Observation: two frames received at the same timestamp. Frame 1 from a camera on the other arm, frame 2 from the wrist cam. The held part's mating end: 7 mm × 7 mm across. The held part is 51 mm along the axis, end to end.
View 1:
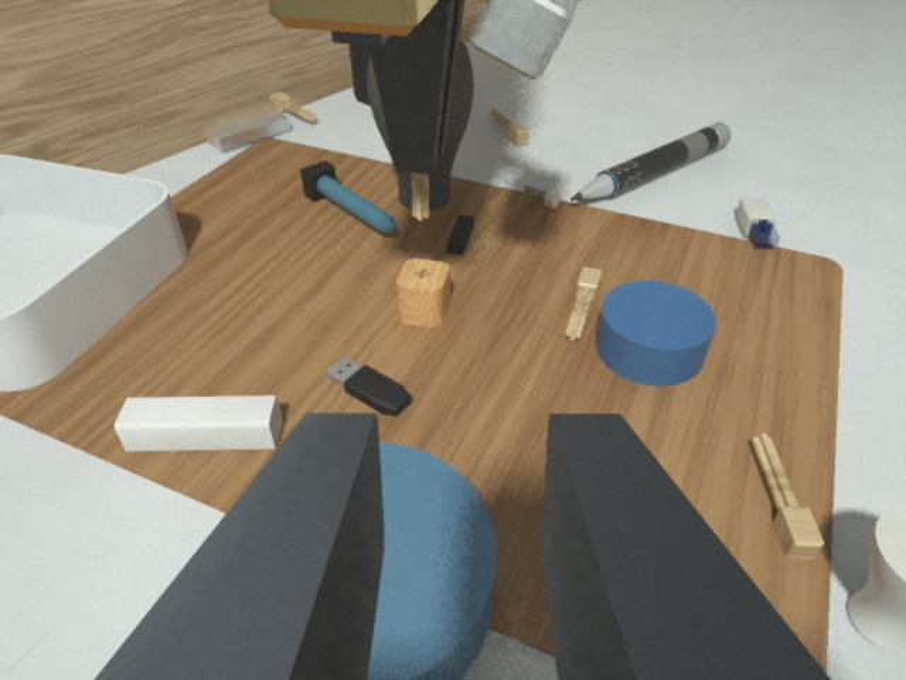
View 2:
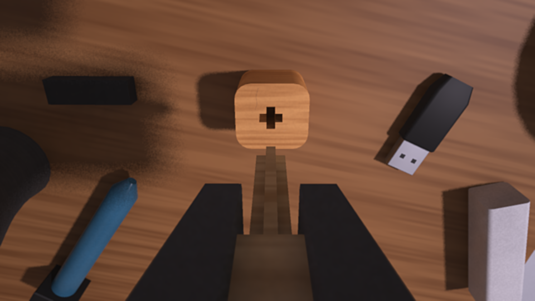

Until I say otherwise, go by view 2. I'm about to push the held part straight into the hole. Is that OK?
Yes. It's lined up and straight, so slide it straight in.
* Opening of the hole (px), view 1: (423, 273)
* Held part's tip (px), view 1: (421, 215)
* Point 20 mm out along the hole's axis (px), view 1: (421, 237)
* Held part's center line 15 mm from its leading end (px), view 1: (420, 185)
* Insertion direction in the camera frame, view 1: [0.00, 0.75, 0.67]
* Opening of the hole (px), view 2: (270, 118)
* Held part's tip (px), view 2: (270, 159)
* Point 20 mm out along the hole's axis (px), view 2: (270, 141)
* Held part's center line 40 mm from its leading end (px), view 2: (270, 281)
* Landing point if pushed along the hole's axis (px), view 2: (270, 117)
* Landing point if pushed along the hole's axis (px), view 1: (423, 273)
